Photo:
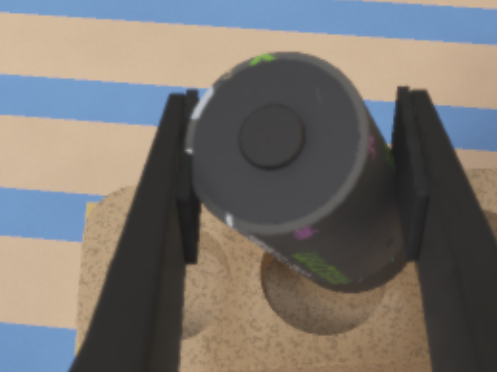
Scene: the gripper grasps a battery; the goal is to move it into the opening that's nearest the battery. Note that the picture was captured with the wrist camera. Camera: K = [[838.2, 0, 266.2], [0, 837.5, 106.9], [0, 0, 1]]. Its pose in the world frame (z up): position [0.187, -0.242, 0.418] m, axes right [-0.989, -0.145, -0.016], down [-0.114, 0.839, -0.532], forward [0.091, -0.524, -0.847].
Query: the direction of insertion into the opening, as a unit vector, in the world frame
[0.00, 0.00, -1.00]

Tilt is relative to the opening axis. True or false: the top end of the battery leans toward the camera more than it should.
True

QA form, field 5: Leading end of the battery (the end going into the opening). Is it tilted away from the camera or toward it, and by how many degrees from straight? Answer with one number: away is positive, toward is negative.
13°

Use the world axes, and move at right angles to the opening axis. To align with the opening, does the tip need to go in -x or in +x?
+x

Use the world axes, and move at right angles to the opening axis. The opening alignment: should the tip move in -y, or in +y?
+y

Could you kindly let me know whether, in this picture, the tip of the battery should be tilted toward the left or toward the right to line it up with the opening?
The tip should be tilted toward the left.

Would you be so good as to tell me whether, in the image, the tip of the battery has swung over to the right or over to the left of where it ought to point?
It has swung 14° over to the right.

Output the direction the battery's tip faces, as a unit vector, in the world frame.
[-0.25, -0.21, -0.94]

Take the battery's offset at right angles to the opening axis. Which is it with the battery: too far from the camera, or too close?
Too far from the camera, 1.0 mm.

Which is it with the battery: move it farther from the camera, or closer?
Move it closer to the camera, 1.0 mm.

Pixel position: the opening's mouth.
(323, 272)

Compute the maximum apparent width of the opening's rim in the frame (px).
127 px

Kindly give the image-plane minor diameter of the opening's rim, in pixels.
119 px

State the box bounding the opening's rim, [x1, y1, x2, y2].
[260, 215, 386, 335]

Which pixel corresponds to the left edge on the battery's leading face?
(285, 217)

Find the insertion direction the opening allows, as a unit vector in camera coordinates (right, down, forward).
[0.02, 0.53, 0.85]

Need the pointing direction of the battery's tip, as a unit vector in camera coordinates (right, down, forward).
[0.30, 0.35, 0.89]

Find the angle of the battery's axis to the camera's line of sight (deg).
18°

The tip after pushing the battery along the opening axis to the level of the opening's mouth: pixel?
(343, 271)

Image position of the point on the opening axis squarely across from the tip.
(328, 225)

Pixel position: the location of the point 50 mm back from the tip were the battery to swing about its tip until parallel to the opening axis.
(376, 71)
